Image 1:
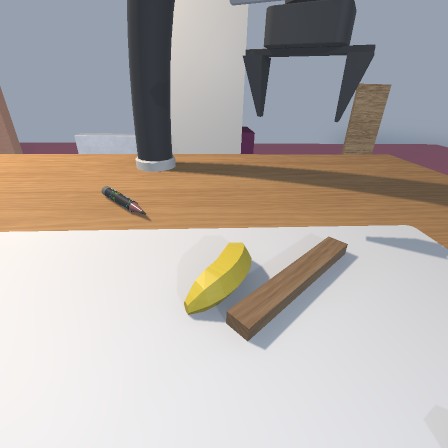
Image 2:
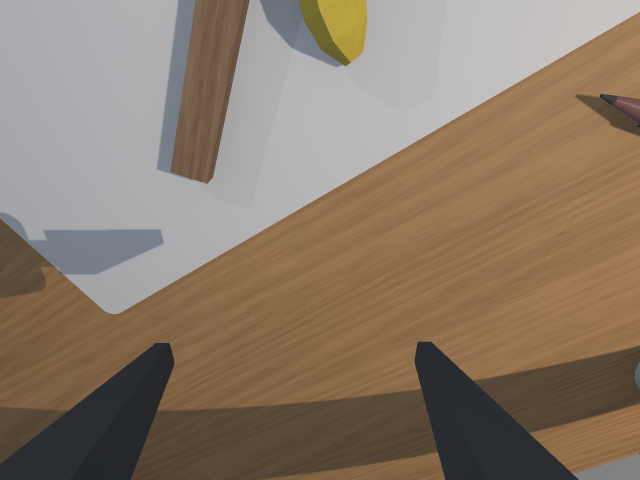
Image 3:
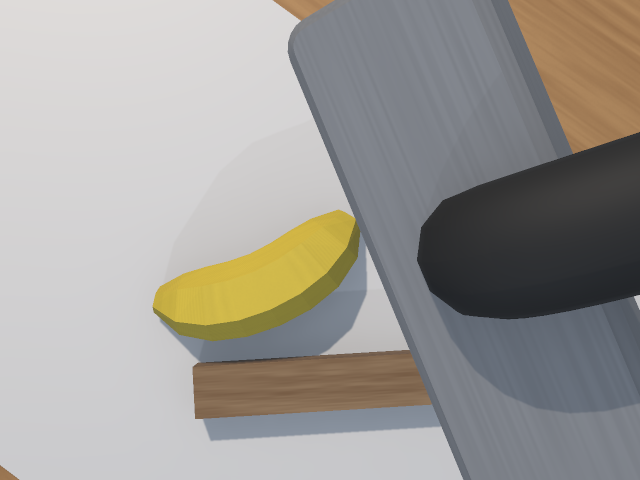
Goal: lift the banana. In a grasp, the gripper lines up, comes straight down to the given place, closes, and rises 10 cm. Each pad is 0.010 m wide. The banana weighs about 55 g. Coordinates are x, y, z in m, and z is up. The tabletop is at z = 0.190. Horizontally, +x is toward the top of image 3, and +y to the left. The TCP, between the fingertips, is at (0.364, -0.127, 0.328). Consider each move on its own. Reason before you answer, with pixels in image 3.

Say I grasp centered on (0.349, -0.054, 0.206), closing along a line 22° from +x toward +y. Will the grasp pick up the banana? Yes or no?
Open fingertips: (360, 147) and (430, 316)
Their height above the table: 0.016 m
Way in: clear.
Between the pads: nothing. They close 0.013 m to the side of it.
Answer: No

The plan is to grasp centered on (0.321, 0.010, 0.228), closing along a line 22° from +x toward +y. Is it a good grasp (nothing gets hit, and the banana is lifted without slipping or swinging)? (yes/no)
Open fingertips: (210, 205) and (282, 390)
Their height above the table: 0.038 m
Way in: clear.
Between the pads: nothing. They close 0.008 m short of it.
Answer: no
